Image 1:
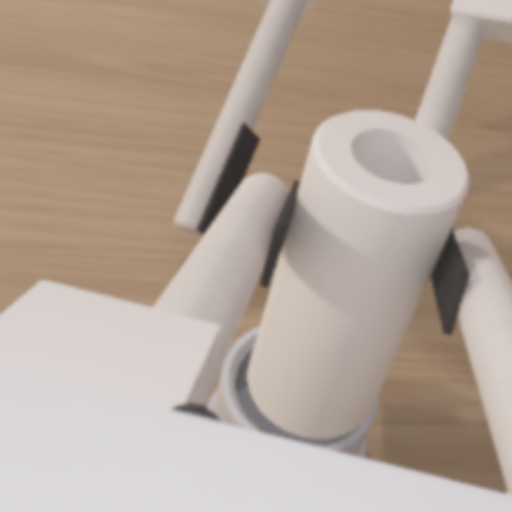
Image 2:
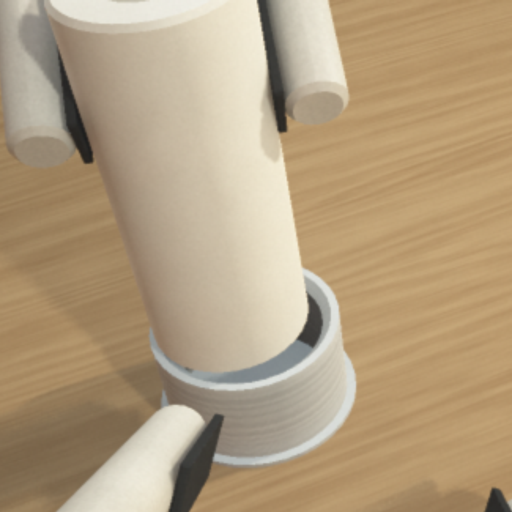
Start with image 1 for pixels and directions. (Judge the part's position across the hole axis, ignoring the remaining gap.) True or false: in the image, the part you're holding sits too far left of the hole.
False

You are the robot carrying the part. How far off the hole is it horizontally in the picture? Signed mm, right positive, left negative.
+3 mm

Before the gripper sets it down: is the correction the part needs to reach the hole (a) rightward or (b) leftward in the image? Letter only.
b
